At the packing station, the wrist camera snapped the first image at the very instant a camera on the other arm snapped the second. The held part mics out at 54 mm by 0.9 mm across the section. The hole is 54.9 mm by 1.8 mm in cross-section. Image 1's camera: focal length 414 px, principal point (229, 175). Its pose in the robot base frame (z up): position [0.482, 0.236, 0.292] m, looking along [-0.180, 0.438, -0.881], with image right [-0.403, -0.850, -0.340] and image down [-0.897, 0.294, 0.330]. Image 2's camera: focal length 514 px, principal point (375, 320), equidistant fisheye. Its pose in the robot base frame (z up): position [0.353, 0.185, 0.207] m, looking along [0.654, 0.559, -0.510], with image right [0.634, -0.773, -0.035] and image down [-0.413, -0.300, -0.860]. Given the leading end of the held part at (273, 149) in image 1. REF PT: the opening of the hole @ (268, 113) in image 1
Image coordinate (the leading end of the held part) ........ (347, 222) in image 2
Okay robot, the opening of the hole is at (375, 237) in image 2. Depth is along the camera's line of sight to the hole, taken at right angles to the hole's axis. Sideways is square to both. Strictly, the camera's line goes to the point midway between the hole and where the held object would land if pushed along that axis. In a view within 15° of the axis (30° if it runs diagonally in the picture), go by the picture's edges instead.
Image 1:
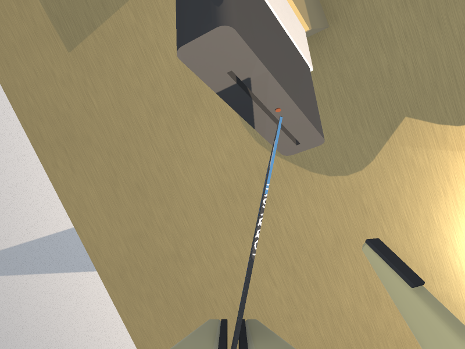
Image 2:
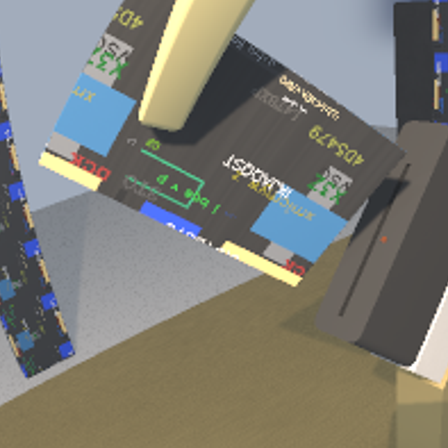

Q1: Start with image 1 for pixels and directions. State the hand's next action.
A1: Swing the held part's tail end 18° right and 8° toward the camera, pivoting on its leading end. Twist it 31° counterclockwise, as seen from its tail end. Shift the held part 1.6 mm toward the camera. Then guide it straight in.
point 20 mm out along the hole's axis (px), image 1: (275, 161)
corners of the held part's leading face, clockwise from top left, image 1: (279, 117), (282, 118), (269, 171), (266, 170)
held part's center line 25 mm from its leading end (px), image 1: (259, 217)
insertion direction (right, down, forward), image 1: [-0.07, -0.89, 0.46]
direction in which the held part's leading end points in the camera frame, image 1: [0.21, -0.94, 0.28]
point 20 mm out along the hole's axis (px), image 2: (340, 209)
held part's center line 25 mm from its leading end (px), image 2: (279, 181)
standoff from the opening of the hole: 14.2 mm
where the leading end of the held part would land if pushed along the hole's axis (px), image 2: (371, 240)
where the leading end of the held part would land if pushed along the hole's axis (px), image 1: (268, 115)
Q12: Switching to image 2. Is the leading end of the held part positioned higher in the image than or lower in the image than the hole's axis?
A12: lower
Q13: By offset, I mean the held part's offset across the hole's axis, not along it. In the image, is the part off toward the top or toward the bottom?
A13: Bottom
